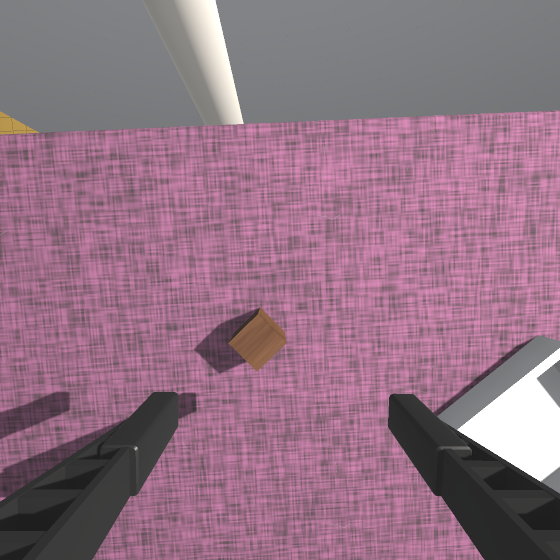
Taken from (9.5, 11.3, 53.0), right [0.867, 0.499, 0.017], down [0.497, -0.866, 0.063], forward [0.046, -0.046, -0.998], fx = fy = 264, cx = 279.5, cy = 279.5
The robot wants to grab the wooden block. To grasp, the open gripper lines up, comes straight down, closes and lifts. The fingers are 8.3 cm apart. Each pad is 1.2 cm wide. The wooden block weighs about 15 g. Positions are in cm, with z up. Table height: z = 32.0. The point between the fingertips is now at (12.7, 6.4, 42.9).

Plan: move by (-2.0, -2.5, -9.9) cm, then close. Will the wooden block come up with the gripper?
No

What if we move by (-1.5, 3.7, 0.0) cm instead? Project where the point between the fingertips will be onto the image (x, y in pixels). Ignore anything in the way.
(299, 312)

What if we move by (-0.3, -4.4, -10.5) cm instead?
(248, 382)

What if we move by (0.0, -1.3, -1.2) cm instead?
(267, 419)

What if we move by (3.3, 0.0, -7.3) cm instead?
(322, 373)

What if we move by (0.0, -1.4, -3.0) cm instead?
(268, 400)

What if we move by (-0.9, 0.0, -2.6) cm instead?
(266, 371)

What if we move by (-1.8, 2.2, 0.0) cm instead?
(273, 340)
